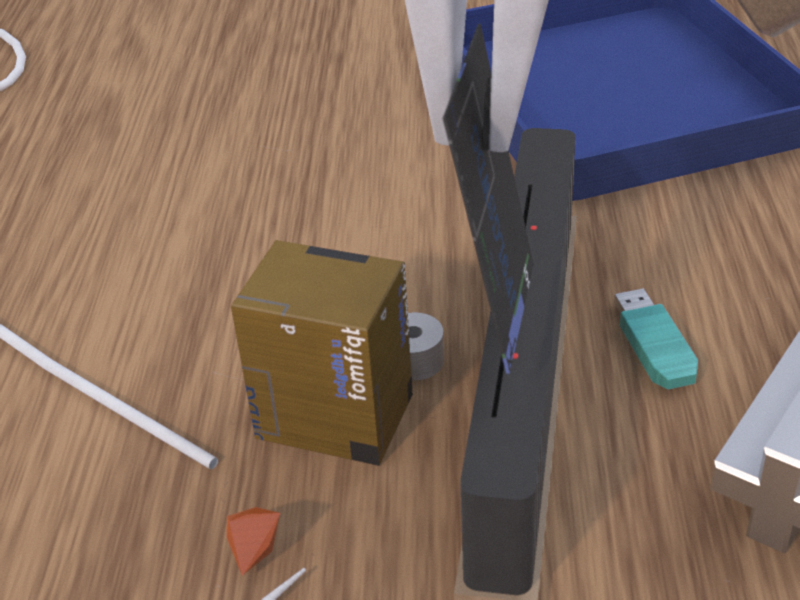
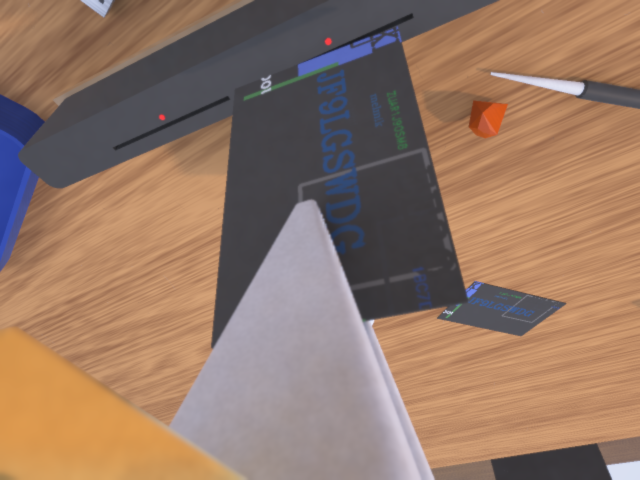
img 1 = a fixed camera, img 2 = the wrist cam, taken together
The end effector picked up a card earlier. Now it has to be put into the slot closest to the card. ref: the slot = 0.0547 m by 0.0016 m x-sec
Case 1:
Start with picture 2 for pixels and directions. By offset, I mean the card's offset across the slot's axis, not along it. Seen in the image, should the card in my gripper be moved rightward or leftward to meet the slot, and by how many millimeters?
Rightward, 6.6 mm
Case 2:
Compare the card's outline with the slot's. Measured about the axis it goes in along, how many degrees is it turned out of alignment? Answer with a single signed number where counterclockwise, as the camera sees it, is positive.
-2 degrees
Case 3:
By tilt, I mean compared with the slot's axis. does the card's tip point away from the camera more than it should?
no
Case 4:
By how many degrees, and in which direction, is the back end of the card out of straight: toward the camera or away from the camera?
11°, away from the camera
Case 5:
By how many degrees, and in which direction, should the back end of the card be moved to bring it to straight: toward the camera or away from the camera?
11°, toward the camera
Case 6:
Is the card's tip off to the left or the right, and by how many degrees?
The left, 3°
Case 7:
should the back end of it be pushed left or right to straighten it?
left
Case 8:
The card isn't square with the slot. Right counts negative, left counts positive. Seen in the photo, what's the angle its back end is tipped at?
-3°
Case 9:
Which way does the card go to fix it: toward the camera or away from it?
Away from the camera, 2.4 mm.
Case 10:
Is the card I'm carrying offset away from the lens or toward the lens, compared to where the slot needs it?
It's offset toward the lens.
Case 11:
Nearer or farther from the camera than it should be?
nearer
